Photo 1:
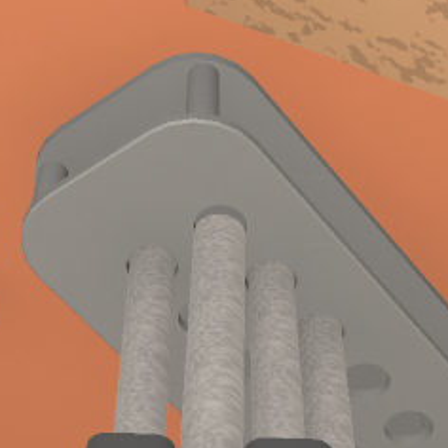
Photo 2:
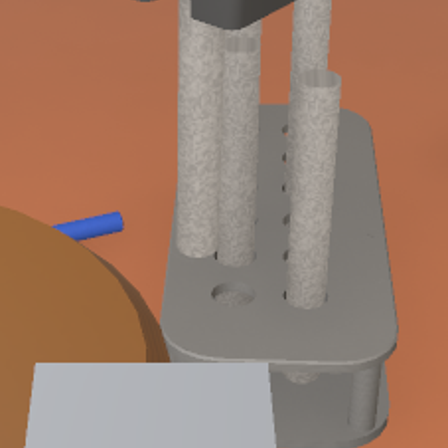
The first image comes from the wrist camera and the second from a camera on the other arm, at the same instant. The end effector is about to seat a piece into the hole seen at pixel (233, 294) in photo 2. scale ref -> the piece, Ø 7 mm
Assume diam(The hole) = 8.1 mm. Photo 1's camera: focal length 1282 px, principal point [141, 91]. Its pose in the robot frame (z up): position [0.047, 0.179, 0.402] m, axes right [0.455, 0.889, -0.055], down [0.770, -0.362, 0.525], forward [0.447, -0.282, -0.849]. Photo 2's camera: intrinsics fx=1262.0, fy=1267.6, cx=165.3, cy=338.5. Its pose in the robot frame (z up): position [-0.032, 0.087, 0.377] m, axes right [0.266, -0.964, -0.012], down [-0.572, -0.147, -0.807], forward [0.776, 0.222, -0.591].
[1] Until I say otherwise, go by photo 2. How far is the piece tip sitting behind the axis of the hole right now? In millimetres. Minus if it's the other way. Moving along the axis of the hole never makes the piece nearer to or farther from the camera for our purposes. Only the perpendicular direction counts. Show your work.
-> Photo 2: tip at [197, 245], hole at [233, 294]
Photo 1: tip at [219, 234], hole at [220, 226]
Let g be the gap along the axis, d the offset away from photo 2's camera, and s the offset to the right in photo 2
s ≈ -6.5 mm
In photo 2 it looks 8.0 mm out along the axis: 0.83 g + 0.56 d + 0.01 s = 8.0
In photo 1 it looks -0.1 mm across the axis (right is positive): 0.63 d - 0.78 s = -0.1
Solving: g = 15.3 mm, d = -8.2 mm
Answer: -8.2

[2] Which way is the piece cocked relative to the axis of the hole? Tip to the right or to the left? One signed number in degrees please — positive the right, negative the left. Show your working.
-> Tip at [197, 245]
30 mm back along its center line: [200, 83]
If it were straight, that would be at [197, 82]
The difference has a component of 2.9 px to the right
At about 6.4 px/mm, that's 2.9 / 6.4 = 0.5 mm
Its tail end leans asin(0.5 / 30) = 1° that way, so its tip points to the left
Answer: -1

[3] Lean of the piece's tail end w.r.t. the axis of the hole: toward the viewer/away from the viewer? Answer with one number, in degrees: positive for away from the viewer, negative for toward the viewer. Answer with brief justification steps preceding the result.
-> If it were straight, the piece would be seen about 58° from end-on
It's seen about 57° from end-on
Its tail end leans 58 - 57 = 1° toward the viewer, so its tip points away from the viewer
Answer: -1
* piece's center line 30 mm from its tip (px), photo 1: [213, 393]
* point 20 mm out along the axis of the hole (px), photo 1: [219, 315]
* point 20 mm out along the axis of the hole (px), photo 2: [235, 198]
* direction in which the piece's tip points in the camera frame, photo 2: [0.00, 0.80, 0.60]
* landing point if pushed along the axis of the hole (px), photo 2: [197, 319]
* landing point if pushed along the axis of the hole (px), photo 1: [220, 169]
